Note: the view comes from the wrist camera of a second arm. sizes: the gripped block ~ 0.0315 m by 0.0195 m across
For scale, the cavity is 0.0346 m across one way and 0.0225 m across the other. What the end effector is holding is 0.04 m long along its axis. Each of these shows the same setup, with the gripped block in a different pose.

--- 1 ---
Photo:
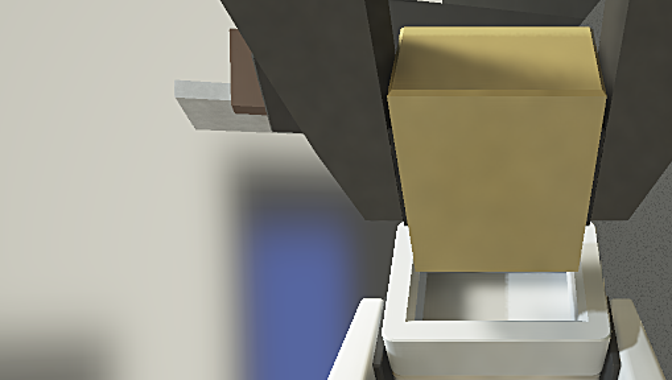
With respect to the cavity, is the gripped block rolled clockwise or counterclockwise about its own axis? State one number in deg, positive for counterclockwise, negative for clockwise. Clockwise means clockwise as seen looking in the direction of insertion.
0
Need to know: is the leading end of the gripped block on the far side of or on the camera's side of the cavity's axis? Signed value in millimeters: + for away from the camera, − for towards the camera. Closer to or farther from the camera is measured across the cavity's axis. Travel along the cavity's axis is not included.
0
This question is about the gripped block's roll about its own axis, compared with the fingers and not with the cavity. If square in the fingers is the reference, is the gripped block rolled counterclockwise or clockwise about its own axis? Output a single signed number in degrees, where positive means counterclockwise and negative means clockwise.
0
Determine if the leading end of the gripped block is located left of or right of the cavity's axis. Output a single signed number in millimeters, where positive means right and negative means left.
0
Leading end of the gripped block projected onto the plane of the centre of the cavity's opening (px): (496, 274)

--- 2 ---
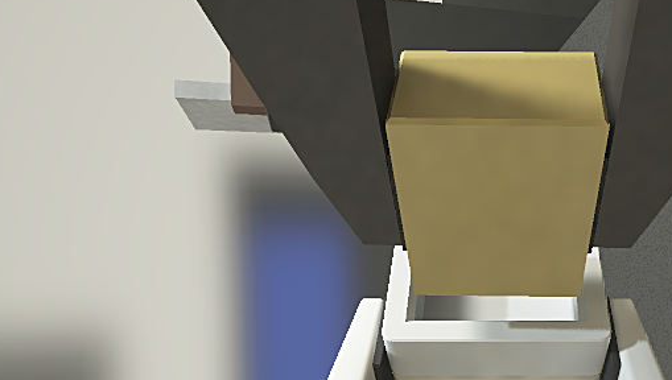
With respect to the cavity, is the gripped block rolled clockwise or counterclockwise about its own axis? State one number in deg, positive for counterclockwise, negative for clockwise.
-1
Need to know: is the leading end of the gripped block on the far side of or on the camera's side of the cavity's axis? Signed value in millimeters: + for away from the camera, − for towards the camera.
-5
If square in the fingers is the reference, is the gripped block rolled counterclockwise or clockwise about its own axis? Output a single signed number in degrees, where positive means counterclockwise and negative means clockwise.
0
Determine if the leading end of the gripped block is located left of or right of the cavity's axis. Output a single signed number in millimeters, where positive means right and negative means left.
0
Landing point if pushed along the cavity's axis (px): (497, 291)

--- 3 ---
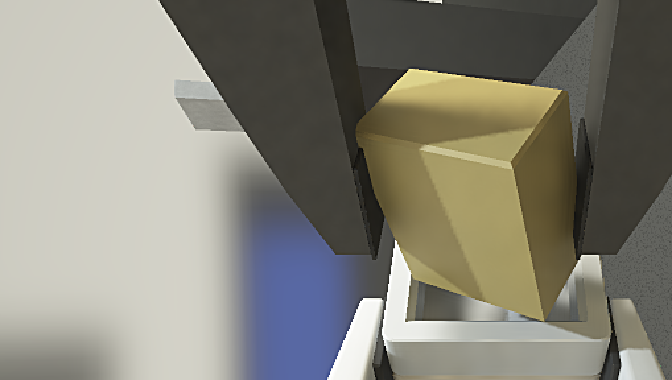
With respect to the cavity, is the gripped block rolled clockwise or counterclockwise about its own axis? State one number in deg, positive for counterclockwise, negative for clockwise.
-28
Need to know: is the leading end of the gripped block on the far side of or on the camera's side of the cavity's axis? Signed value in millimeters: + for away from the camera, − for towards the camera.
-1
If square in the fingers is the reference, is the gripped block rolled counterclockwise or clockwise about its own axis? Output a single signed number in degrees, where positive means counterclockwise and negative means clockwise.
-28
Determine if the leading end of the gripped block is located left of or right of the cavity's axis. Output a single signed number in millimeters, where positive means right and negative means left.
0
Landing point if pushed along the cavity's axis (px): (498, 277)
